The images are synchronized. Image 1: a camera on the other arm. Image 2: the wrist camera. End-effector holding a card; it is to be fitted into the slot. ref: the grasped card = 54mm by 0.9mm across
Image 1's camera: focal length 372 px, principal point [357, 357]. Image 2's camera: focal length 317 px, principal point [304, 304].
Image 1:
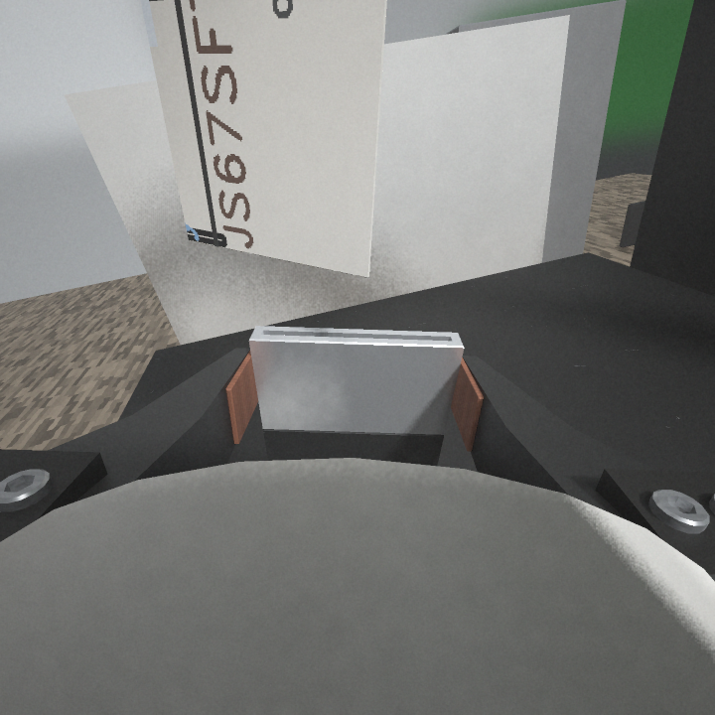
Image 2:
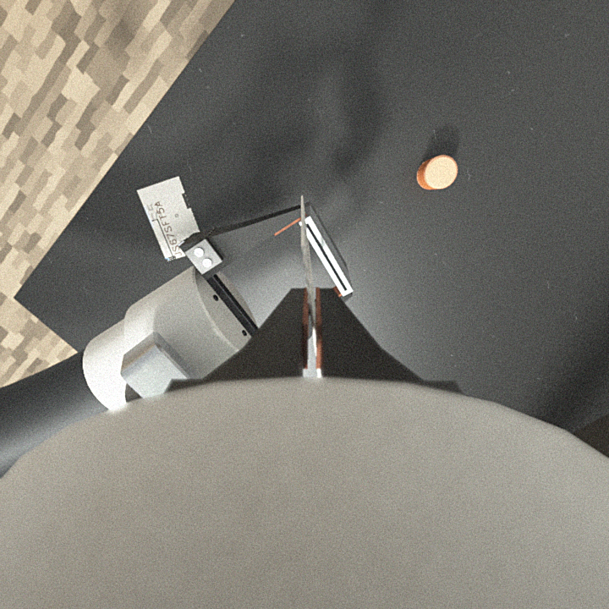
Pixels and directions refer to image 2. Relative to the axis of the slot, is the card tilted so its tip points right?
no
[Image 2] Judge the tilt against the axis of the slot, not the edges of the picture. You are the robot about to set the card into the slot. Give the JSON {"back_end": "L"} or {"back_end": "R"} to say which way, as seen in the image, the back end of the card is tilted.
{"back_end": "R"}
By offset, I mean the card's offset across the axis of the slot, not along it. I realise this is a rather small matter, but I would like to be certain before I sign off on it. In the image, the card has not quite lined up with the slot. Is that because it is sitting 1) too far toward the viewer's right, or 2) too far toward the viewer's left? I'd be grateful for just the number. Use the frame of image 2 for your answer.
2
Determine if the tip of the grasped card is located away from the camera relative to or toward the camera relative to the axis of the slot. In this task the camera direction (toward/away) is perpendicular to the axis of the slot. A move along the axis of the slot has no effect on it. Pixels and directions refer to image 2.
toward
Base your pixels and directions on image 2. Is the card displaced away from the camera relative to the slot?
No
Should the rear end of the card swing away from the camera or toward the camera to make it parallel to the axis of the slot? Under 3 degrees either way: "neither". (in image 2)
neither
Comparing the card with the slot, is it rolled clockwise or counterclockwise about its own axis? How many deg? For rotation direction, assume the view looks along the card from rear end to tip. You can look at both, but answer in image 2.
clockwise, 23.9 degrees
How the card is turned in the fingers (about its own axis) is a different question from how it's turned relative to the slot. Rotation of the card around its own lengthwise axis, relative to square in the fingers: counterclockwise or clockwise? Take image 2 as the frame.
counterclockwise
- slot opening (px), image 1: [356, 335]
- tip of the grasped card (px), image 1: [270, 257]
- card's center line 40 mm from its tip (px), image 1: [253, 55]
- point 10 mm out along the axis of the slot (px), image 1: [357, 304]
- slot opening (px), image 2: [327, 258]
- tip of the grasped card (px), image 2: [307, 243]
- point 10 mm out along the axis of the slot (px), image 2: [328, 264]
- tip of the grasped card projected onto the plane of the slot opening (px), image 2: [308, 232]
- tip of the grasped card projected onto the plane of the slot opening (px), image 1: [279, 336]
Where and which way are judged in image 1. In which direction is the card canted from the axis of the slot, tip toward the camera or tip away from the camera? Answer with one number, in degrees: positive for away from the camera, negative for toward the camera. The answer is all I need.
-1.4
